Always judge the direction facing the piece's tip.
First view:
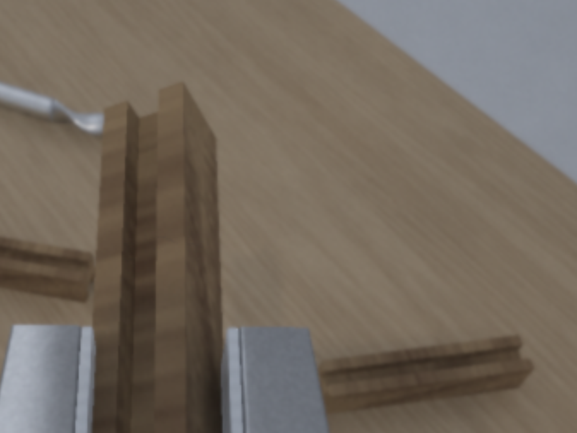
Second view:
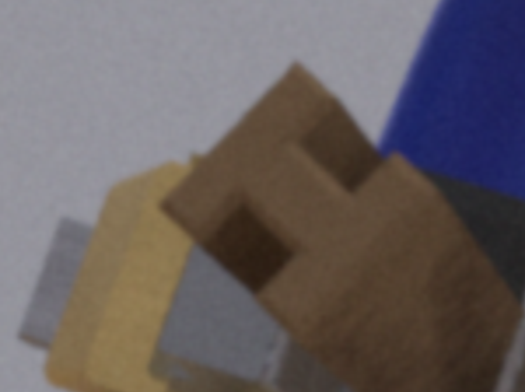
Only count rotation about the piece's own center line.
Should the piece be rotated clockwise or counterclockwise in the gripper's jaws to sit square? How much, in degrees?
Counterclockwise, 25.3°
